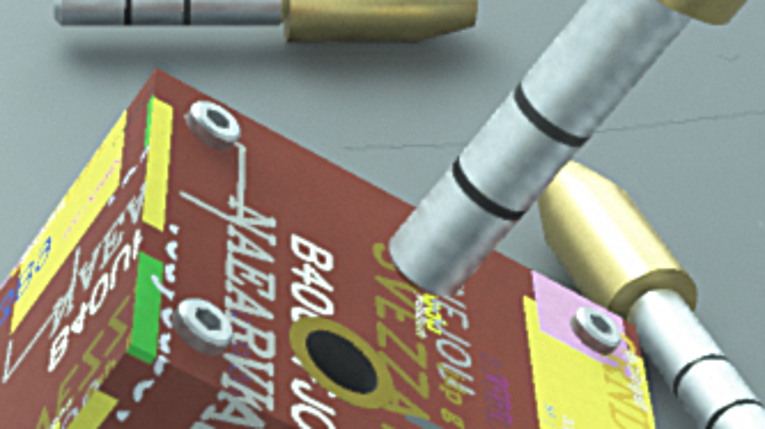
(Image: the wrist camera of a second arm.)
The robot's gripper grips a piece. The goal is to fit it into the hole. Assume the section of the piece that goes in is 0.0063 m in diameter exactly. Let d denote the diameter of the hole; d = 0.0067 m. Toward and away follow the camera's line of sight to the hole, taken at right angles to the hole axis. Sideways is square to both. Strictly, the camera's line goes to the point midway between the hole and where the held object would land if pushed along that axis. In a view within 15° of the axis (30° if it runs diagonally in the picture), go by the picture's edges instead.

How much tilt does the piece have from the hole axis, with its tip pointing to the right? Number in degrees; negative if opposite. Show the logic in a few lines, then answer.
Tip at (417, 274)
20 mm back along its center line: (579, 80)
If it were straight, that would be at (580, 80)
The difference has a component of 0.2 px to the left
At about 14.25 px/mm, that's 0.2 / 14.25 = 0.0 mm
Its tail end leans asin(0.0 / 20) = 0° that way
Answer: 0

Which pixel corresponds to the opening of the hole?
(341, 361)

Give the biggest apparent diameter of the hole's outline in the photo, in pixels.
87

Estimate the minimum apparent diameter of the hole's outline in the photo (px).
43

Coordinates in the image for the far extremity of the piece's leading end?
(425, 263)

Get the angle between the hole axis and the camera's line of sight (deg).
60

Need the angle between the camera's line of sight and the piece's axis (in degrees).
63

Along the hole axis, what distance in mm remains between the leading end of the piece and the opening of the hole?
10.0 mm

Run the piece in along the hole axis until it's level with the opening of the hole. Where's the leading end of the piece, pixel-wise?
(342, 362)

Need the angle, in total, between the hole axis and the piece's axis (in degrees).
0
